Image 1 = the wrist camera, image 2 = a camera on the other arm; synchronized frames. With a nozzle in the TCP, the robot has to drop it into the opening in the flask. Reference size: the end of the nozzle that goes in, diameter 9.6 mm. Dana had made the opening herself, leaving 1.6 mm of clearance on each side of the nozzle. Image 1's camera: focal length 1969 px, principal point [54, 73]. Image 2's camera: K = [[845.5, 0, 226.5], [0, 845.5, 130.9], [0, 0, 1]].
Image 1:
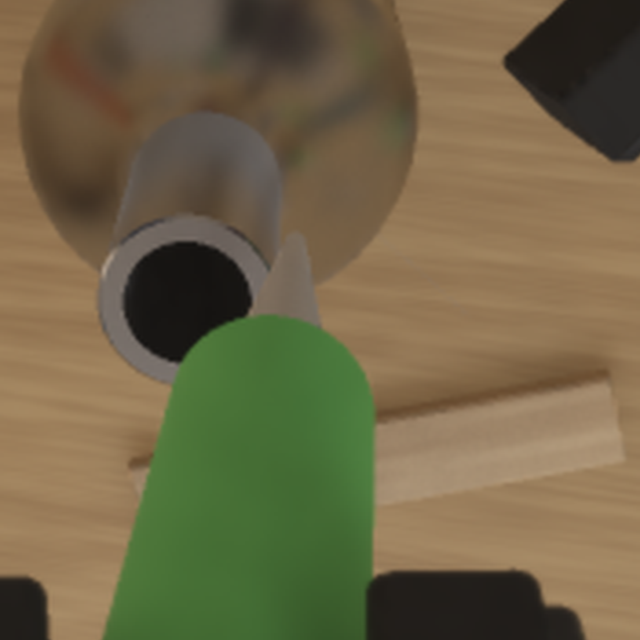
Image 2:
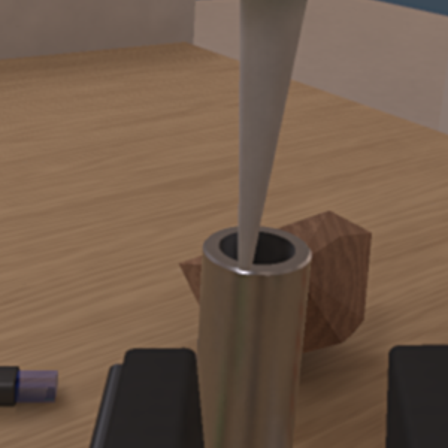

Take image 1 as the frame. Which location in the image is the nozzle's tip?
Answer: [295, 241]

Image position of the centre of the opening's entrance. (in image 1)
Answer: [187, 303]

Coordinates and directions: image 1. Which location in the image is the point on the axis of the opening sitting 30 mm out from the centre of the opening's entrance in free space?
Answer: [169, 420]

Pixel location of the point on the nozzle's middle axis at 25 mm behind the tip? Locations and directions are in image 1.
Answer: [283, 329]

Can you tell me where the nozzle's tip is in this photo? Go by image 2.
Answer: [244, 269]

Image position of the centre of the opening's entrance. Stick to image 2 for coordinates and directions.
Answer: [257, 247]

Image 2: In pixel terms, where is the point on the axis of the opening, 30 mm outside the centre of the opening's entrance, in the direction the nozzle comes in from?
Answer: [270, 70]

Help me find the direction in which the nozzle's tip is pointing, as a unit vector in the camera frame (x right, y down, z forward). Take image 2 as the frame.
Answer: [-0.09, 0.96, 0.28]

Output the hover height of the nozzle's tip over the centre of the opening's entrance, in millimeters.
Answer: 2

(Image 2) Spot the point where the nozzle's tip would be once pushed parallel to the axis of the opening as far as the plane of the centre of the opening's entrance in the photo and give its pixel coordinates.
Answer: [243, 282]

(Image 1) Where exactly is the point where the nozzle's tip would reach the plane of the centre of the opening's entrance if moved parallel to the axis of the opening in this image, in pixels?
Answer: [295, 234]

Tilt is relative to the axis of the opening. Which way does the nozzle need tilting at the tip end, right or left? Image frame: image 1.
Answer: Left

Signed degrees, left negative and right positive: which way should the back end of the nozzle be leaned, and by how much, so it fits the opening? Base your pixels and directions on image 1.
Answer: +3°

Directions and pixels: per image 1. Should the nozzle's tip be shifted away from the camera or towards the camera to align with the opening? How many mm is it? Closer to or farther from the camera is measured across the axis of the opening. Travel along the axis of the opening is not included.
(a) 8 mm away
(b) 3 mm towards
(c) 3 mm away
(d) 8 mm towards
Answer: a

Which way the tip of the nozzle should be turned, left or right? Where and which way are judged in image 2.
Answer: It should be turned to the right.
